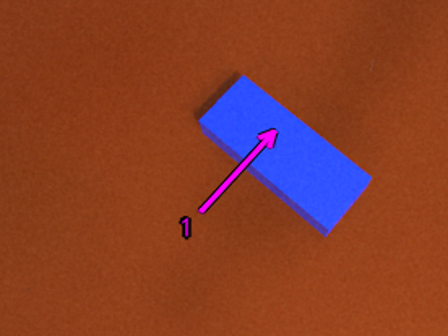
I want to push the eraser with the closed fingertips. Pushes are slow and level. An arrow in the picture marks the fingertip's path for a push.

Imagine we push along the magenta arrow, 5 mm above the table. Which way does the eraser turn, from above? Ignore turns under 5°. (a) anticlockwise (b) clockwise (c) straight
b
